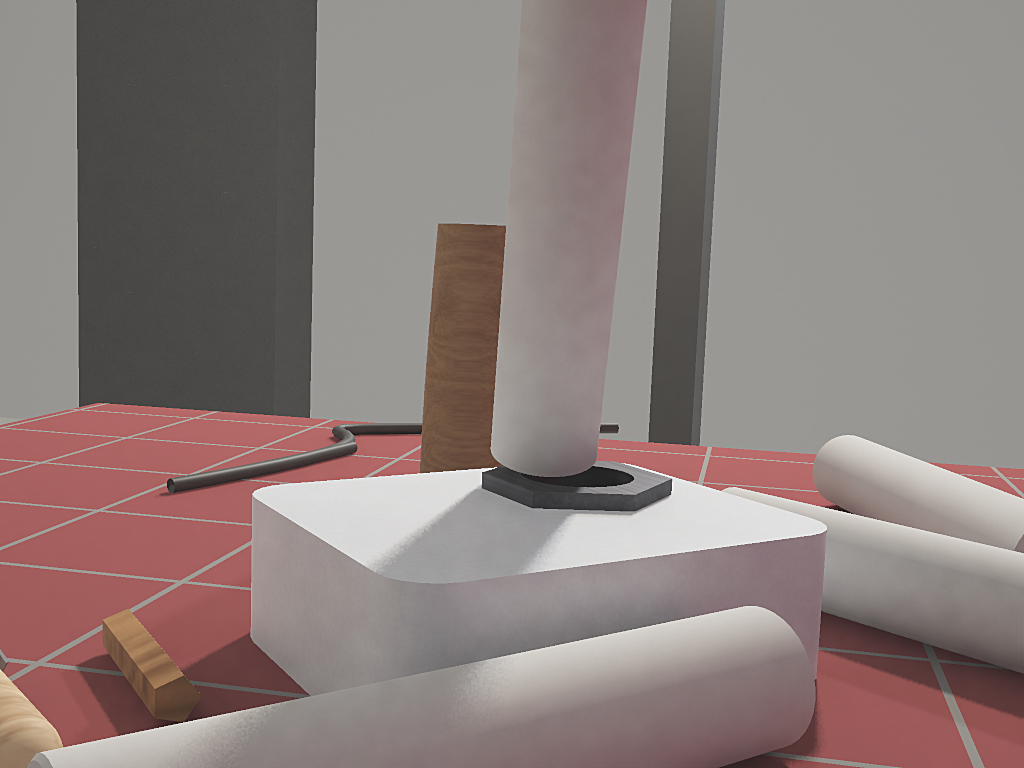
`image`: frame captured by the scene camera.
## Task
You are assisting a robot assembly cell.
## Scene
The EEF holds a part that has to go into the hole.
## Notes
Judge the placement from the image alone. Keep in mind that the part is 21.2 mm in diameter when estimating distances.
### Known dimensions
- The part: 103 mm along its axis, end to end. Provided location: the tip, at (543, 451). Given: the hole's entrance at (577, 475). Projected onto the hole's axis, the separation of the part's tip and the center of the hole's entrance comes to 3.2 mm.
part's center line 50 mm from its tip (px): (565, 206)
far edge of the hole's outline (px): (577, 464)
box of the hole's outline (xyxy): [521, 464, 634, 487]
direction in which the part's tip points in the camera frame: [-0.07, 0.92, 0.39]
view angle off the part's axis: 64 degrees
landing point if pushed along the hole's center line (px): (543, 467)

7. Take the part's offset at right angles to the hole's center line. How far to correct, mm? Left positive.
-6.8 mm

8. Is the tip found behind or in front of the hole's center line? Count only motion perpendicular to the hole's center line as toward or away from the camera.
behind

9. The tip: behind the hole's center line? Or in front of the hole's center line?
behind

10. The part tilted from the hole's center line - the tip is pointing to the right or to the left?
left

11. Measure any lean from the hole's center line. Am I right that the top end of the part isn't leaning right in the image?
No

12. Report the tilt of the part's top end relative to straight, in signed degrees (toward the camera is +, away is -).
+16°

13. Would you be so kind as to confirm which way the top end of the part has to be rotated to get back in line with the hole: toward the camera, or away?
Away
